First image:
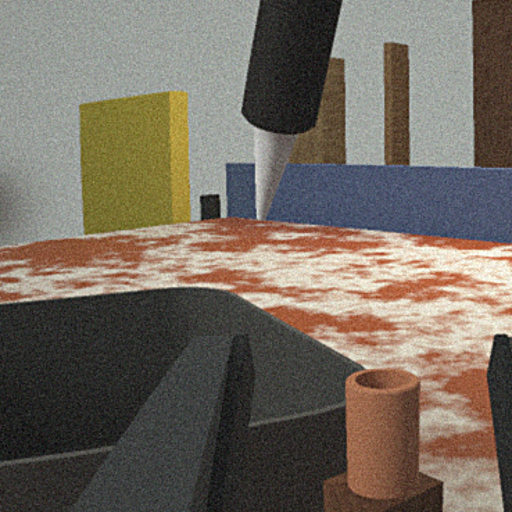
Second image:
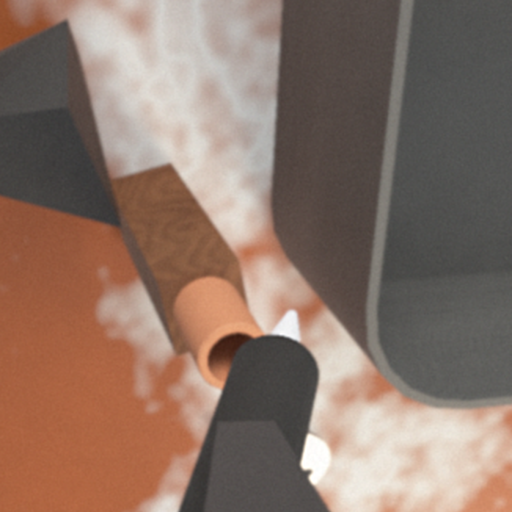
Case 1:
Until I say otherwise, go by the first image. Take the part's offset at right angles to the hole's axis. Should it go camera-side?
No.

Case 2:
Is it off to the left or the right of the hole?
left

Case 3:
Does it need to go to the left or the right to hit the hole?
right

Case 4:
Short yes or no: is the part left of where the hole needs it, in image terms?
Yes

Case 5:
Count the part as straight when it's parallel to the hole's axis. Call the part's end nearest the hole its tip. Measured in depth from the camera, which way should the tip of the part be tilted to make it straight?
Toward the camera

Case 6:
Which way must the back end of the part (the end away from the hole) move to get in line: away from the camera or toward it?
Away from the camera

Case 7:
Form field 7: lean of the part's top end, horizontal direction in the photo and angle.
Right, 12°

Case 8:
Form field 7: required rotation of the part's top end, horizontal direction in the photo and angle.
Left, 12°

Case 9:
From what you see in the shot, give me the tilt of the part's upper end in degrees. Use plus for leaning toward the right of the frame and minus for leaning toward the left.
12°
